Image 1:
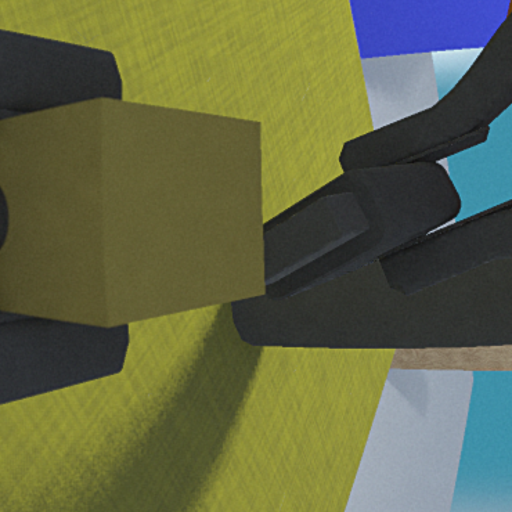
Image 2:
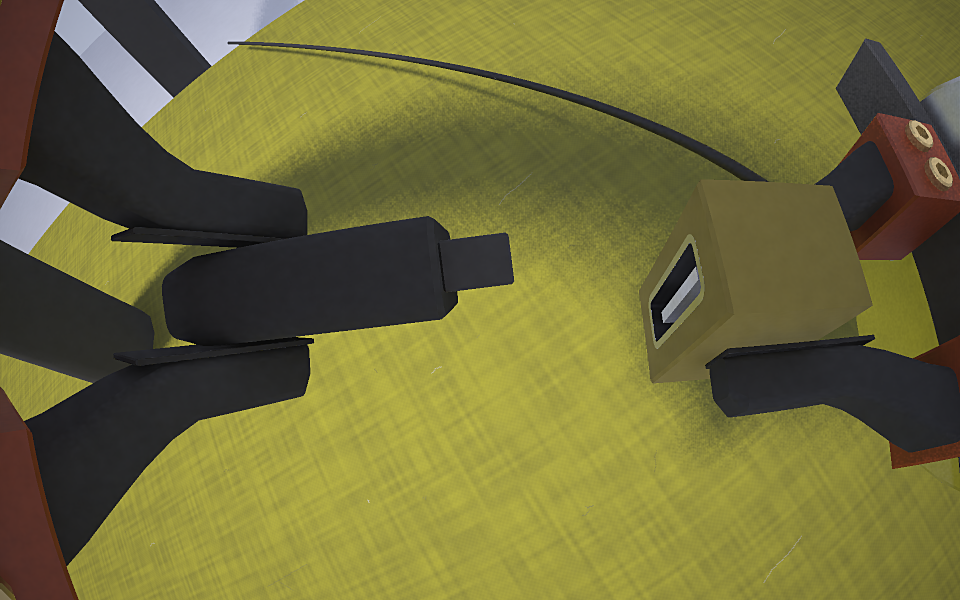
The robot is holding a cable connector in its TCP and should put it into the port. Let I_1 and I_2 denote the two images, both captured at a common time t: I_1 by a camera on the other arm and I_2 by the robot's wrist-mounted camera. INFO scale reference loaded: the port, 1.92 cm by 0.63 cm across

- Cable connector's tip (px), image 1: [280, 247]
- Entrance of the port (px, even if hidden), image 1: [148, 212]
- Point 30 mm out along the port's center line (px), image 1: [301, 207]
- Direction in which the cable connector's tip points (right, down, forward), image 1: [-0.45, 0.12, -0.89]
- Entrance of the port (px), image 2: [672, 298]
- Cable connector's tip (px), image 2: [508, 259]
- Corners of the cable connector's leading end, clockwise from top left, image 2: [508, 231], [514, 284], [507, 280], [503, 242]
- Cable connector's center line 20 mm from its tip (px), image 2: [351, 280]
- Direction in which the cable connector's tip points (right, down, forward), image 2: [0.99, -0.12, -0.03]
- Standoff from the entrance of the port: 20.9 mm
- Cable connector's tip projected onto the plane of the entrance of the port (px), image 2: [670, 254]
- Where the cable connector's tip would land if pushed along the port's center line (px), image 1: [166, 261]

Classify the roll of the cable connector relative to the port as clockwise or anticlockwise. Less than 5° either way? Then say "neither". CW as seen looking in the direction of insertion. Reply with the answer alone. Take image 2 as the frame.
Clockwise

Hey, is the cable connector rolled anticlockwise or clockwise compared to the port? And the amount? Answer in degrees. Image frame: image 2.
26° clockwise

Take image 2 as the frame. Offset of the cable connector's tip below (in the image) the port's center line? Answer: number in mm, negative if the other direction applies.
-5.6

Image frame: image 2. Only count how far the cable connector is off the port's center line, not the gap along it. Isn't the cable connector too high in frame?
Yes

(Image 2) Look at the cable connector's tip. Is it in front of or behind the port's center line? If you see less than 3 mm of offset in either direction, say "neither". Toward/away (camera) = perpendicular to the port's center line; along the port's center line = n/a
neither

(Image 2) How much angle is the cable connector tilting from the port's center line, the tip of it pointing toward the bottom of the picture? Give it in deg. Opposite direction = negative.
-5

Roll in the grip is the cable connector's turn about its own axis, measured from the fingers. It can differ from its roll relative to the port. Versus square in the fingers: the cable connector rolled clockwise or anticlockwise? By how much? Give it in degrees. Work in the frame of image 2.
2° clockwise

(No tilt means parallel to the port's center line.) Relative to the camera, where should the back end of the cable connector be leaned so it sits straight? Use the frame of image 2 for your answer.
Away from the camera

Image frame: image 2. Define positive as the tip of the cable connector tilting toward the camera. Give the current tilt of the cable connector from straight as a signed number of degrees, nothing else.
-2
